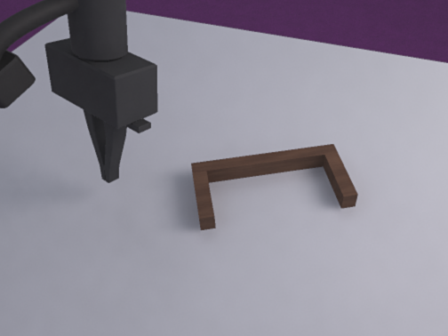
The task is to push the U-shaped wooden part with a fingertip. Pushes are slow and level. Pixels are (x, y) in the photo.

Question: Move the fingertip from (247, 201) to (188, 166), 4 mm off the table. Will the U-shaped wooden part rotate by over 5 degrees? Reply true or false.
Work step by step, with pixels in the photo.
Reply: In the photo, it goes mostly left.
The center of mass is at (268, 174).
The push's line passes below the center of mass.
Pushing left, below the center of mass, turns it clockwise.
Answer: true
